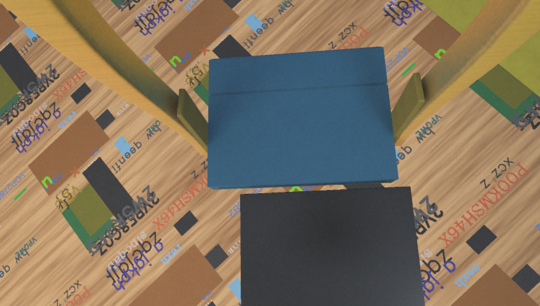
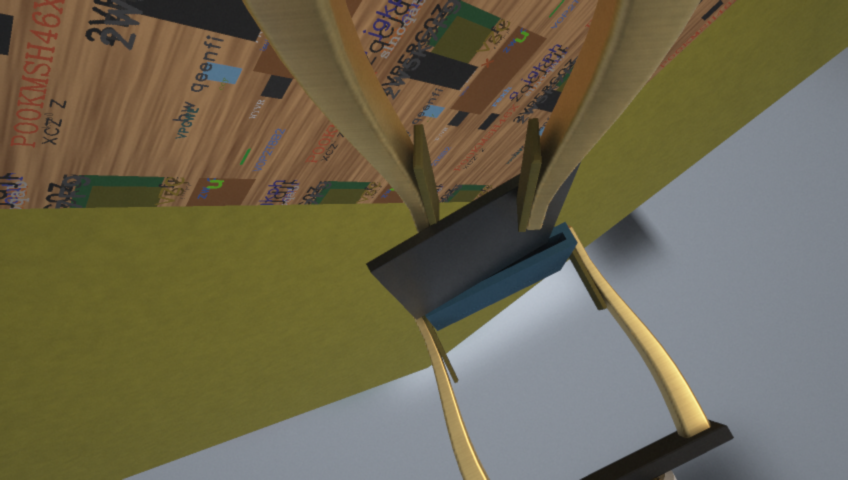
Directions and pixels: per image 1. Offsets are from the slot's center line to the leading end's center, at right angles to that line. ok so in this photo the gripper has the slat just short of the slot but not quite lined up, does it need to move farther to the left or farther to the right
farther to the left

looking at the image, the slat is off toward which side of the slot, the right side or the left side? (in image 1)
the right side

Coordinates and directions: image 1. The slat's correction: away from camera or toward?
Away from the camera.

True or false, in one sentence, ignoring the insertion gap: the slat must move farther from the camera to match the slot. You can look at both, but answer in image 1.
True, it must move farther from the camera.

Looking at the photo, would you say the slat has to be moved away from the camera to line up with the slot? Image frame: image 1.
Yes
